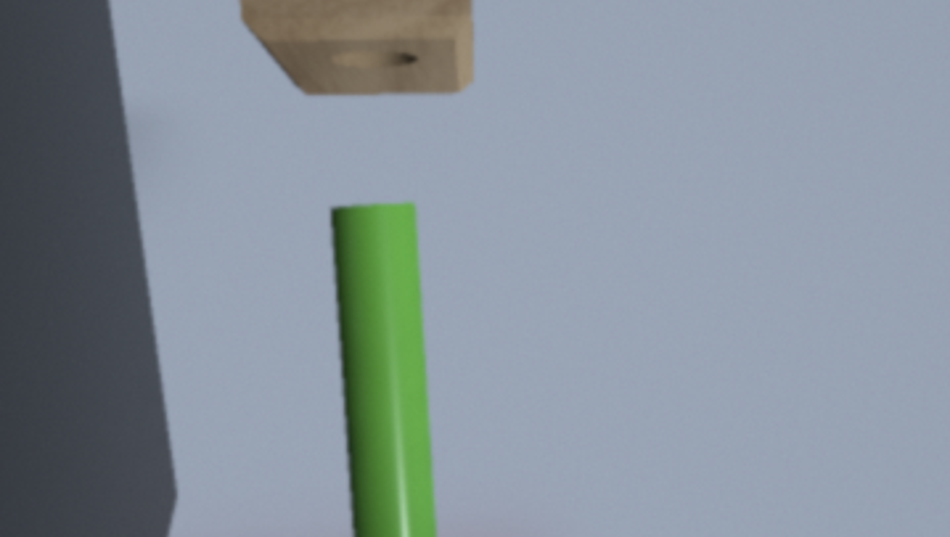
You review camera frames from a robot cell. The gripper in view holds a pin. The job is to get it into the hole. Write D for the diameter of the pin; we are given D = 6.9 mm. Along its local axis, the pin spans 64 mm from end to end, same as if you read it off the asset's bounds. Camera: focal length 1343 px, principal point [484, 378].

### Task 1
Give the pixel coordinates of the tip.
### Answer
[372, 205]

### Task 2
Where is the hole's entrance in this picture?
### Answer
[374, 59]

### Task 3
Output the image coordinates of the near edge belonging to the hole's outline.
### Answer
[374, 51]

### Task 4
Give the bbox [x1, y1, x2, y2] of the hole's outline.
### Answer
[330, 51, 417, 67]

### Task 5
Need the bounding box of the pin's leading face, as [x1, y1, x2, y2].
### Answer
[330, 202, 415, 208]

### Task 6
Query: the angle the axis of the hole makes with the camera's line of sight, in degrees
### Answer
80 degrees

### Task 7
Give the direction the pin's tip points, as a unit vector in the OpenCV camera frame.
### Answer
[-0.06, -0.99, -0.10]

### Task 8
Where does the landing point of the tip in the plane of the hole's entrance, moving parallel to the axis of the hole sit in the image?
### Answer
[369, 52]

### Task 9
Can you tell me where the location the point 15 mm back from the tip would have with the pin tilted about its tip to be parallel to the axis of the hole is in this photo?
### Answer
[377, 391]

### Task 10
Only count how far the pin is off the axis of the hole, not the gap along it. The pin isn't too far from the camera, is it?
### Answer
No, it isn't.

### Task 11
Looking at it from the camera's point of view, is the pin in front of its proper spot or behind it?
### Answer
front

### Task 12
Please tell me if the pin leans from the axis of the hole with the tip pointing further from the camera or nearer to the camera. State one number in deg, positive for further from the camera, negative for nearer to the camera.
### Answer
-3

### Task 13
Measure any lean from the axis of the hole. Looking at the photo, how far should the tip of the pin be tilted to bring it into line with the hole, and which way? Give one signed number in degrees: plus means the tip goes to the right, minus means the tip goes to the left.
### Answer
3°

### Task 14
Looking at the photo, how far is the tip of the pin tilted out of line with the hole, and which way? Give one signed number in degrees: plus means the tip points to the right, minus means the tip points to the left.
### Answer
-3°
